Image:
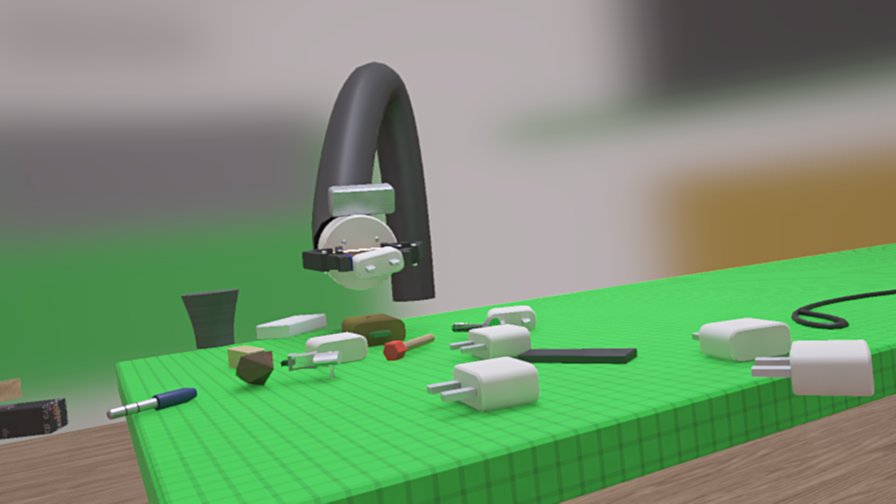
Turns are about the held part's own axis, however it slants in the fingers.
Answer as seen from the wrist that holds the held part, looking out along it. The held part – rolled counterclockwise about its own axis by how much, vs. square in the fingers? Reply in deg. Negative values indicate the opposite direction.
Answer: -10
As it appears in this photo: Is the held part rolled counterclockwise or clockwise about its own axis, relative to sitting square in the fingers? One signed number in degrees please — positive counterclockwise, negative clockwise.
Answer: +10
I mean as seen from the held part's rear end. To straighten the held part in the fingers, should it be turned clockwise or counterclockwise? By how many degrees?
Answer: Counterclockwise, 10°
